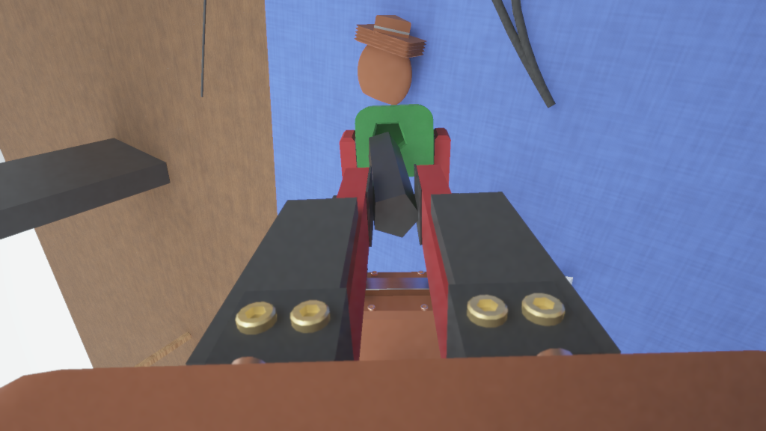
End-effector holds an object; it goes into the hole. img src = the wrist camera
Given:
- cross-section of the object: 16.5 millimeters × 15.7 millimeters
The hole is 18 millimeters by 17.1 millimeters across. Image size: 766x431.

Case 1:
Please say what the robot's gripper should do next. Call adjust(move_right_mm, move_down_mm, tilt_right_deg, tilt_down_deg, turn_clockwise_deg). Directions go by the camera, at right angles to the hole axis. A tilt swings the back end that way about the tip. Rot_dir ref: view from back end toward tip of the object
adjust(2.7, -3.3, -6, -9, 14)

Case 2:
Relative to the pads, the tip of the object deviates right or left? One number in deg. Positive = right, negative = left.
-4
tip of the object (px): [382, 147]
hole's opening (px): [388, 138]

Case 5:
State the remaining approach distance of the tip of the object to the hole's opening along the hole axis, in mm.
Can't tell exactly when looking along the axis: probably 0 to 16 mm. A look from the side would help.
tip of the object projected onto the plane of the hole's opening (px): [383, 144]
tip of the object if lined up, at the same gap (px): [387, 141]
